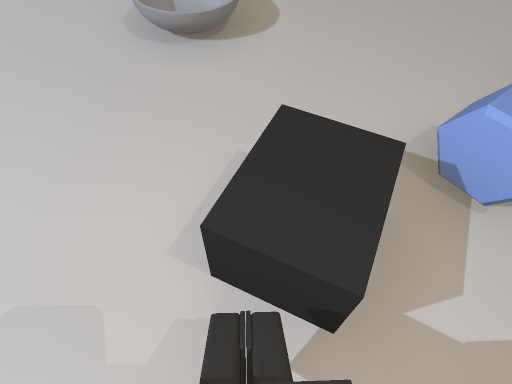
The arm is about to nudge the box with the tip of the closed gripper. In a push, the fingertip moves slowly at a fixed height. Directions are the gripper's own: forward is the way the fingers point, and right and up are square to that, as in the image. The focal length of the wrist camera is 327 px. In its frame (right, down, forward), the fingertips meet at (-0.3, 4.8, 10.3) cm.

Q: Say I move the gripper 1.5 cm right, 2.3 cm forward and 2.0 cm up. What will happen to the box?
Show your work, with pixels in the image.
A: The push goes from (245, 344) to (284, 254).
In the image, it goes mostly up.
The center of mass is at (305, 211). Projected to the push's height, it's at (308, 201).
The push's line passes through the center of mass.
Pushing up, through the center of mass, slides it with almost no turn.
Answer: It slides along with almost no turn.

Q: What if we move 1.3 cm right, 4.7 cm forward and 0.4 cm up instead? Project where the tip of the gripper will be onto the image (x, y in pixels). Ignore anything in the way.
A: (274, 268)

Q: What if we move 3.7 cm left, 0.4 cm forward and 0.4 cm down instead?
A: (132, 349)

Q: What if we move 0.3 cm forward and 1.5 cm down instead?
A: (245, 378)
